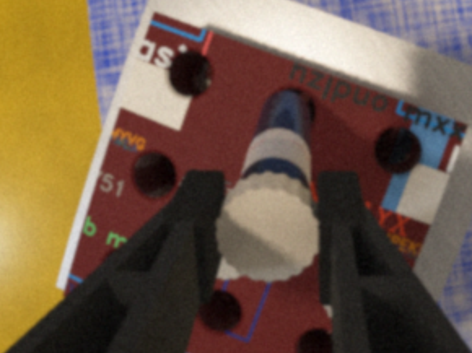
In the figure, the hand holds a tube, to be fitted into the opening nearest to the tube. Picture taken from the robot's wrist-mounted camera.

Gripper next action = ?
Tilt the tube's back end 5° to the left and 14° toward the top of the picture, pivoting on its tip. Move the tube 0.5 mm toward the top of the picture. Then push it straight in.
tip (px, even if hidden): (285, 114)
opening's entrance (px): (291, 112)
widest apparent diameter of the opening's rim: 48 px
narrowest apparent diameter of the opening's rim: 47 px
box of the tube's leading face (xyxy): [263, 92, 307, 135]
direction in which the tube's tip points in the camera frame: [0.00, -0.20, 0.98]
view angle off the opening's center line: 6°
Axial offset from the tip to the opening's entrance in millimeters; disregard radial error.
Hard to tell from nearly end-on: about 7 to 33 mm. A side view would help.
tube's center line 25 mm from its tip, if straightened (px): (275, 115)
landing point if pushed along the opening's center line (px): (291, 113)
